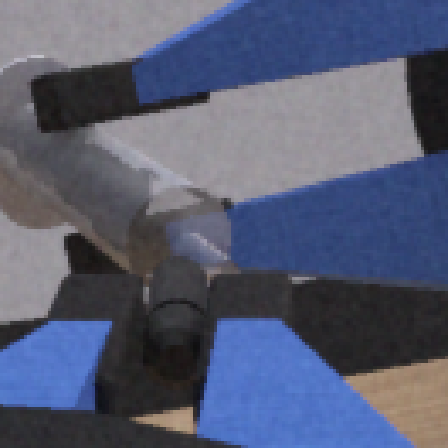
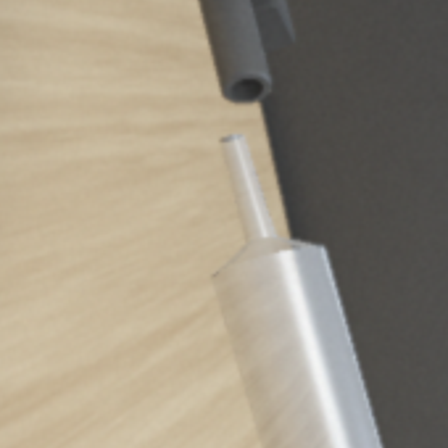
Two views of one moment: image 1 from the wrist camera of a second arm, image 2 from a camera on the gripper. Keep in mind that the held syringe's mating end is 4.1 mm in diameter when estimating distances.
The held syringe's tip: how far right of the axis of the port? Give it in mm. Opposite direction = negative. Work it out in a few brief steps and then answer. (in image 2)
Tip at (231, 138), port at (246, 89)
Gap along the axis ≈ 10.2 mm
Pushed straight in, it lands at (214, 71)
Its miss has a component of 26.8 px left
Scale that way ≈ 7.55 px/mm
Offset = 26.8 / 7.55 = 3.5 mm
Answer: -3.5
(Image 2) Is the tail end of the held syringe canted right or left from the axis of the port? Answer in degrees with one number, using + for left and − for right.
-2
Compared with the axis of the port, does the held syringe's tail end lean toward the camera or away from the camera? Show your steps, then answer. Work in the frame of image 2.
If it were straight, the held syringe would be seen about 55° from end-on
It's seen about 77° from end-on
Its tail end leans 77 - 55 = 22° away from the camera, so its tip points toward the camera
Answer: Away
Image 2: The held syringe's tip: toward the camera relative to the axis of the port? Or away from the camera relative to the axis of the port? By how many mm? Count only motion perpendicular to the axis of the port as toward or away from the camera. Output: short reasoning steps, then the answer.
Image 2: tip at (231, 138), port at (246, 89)
Image 1: tip at (225, 272), port at (179, 283)
Let g be the gap along the axis, d the offset away from image 2's camera, and s the offset to the right in image 2
s ≈ -3.5 mm
In image 2 it looks 5.2 mm out along the axis: 0.8 g + 0.6 d + 0.01 s = 5.2
In image 1 it looks 5.8 mm across the axis (right is positive): -0.96 d - 0.29 s = 5.8
Solving: g = 10.3 mm, d = -5.0 mm
Answer: Toward, 5.0 mm
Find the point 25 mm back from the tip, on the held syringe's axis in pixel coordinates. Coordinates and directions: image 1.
(158, 226)
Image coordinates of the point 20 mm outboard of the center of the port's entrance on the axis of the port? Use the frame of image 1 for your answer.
(181, 231)
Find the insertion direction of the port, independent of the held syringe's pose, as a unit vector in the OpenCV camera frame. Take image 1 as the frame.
[0.07, 0.35, -0.93]
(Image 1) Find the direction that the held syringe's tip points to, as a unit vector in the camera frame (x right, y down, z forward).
[0.43, 0.27, -0.86]
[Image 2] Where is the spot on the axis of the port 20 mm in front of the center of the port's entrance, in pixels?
(279, 218)
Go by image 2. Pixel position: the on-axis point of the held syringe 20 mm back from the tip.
(275, 290)
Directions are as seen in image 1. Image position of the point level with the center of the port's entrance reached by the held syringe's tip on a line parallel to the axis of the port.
(226, 301)
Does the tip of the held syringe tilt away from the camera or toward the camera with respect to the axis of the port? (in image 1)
Toward
